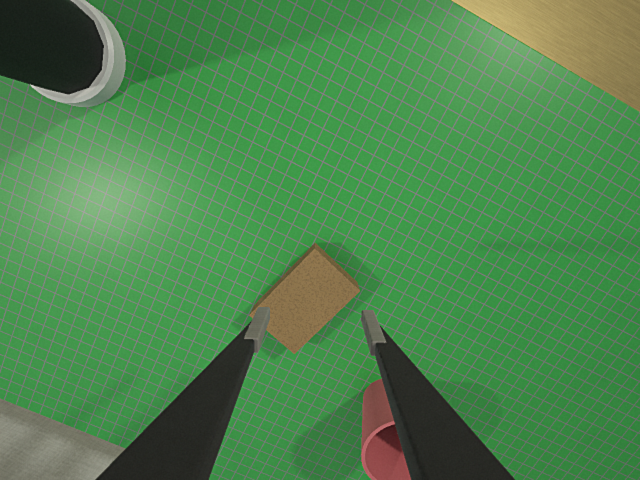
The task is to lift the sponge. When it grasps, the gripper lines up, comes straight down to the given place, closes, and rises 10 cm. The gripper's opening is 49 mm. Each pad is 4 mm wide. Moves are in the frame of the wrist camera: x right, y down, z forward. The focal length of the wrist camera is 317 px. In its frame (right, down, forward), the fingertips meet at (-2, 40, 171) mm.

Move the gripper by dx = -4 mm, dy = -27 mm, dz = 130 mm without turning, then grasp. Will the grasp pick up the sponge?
No.
